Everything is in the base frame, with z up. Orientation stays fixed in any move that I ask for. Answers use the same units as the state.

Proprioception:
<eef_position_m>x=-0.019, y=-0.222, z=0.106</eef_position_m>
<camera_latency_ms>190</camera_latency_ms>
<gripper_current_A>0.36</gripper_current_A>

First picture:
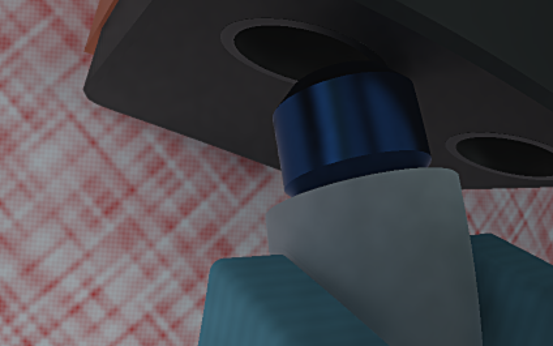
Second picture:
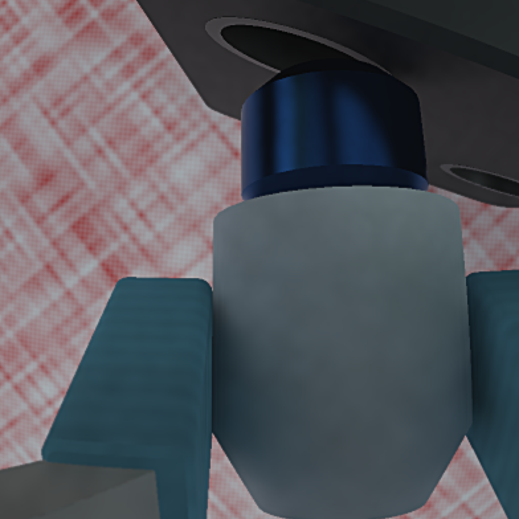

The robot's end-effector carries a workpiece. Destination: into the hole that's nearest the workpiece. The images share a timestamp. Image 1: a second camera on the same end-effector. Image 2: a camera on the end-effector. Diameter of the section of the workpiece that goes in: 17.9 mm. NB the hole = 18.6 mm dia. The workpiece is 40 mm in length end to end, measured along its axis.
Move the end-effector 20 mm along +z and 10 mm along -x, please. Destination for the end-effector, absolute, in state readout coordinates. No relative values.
x=-0.029, y=-0.222, z=0.126
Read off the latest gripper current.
0.36 A
